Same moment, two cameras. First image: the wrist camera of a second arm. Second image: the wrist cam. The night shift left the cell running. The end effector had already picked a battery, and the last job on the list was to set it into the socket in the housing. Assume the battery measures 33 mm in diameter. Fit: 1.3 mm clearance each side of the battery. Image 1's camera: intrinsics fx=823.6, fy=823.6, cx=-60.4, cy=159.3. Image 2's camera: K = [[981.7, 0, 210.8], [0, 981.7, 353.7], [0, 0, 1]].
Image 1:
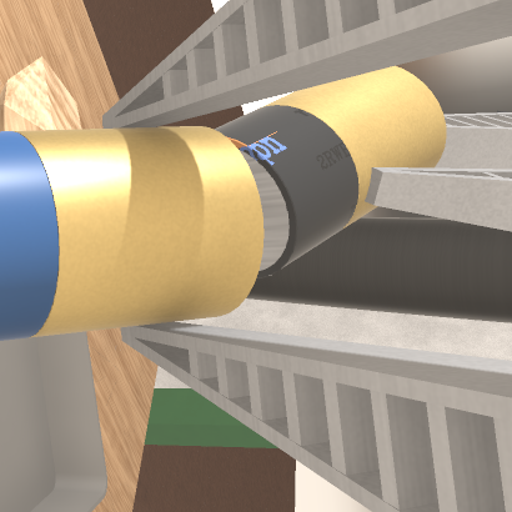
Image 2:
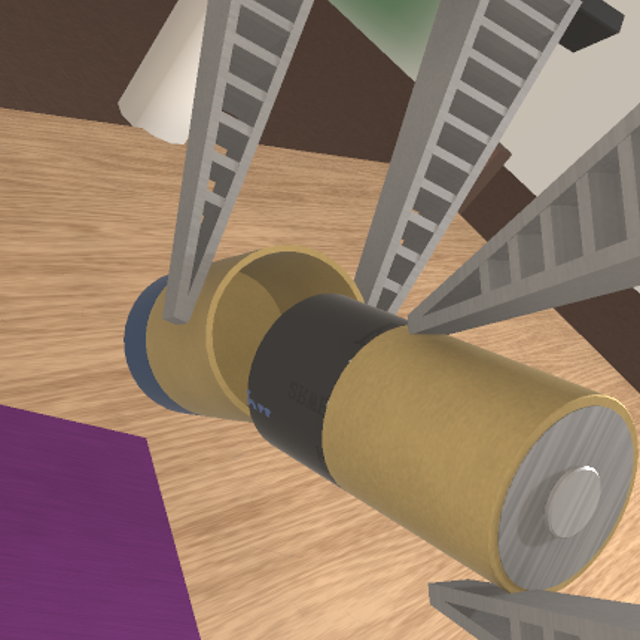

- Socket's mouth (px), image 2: (291, 335)
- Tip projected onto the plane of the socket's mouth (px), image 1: (177, 211)
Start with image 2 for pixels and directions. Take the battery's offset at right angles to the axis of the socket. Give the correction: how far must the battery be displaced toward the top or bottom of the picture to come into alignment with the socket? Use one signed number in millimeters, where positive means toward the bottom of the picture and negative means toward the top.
-7.8 mm
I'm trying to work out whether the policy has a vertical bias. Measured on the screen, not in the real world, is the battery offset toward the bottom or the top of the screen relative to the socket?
Bottom
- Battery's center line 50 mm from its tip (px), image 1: (353, 138)
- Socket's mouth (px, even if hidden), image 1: (199, 220)
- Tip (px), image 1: (226, 208)
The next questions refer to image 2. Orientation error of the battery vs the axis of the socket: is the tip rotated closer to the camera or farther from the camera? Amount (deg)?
Closer, 12°
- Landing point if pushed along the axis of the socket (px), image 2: (288, 373)
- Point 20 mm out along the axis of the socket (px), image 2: (337, 333)
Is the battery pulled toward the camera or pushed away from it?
pulled
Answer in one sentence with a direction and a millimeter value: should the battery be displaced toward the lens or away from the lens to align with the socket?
It should be displaced 0.9 mm away from the lens.
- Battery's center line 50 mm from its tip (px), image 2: (511, 471)
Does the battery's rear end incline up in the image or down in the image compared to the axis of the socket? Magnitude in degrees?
Down, 18°
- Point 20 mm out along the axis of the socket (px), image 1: (281, 215)
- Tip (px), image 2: (315, 373)
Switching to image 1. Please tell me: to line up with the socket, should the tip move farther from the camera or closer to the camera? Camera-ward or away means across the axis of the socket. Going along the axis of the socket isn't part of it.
Closer
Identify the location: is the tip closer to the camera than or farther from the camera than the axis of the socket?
Farther
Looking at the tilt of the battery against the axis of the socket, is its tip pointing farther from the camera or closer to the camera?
Closer
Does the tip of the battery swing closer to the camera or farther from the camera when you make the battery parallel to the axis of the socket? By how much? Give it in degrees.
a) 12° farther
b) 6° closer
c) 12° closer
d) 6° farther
a
